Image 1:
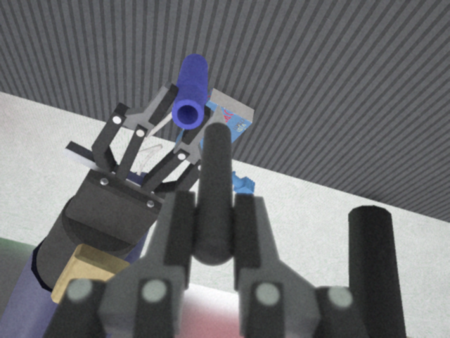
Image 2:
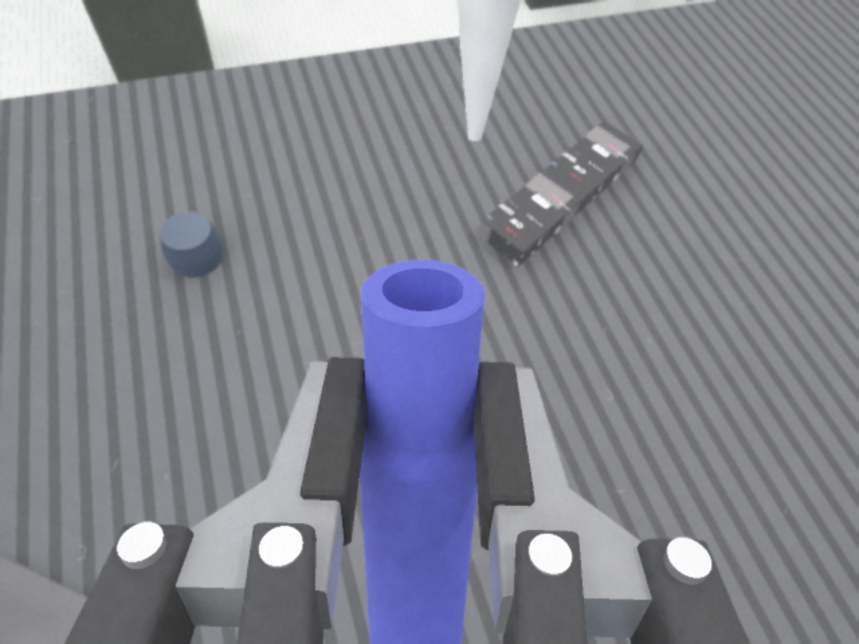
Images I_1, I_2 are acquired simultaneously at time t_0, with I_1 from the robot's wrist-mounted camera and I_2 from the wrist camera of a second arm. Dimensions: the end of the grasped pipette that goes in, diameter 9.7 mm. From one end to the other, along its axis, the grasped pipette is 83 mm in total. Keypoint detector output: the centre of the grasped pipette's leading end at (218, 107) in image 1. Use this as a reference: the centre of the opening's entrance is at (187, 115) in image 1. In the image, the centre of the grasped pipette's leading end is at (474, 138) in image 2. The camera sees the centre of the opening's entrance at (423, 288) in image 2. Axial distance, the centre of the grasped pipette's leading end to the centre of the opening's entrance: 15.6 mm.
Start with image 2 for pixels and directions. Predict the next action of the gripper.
Swing the grasped pipette's rear end 6 degrees to the far side, pivoting on its leading end. Move the grasped pipette 6.4 mm left and 18.2 mm to the near side. Then guide it straight in.
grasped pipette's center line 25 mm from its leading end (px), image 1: (217, 135)
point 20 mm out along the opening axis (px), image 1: (185, 131)
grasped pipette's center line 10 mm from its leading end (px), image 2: (481, 69)
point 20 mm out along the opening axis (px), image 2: (426, 146)
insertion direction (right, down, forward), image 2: [-0.02, 0.83, 0.55]
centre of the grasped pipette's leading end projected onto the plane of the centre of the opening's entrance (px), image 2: (468, 232)
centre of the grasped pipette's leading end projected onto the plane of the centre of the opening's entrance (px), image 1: (217, 95)
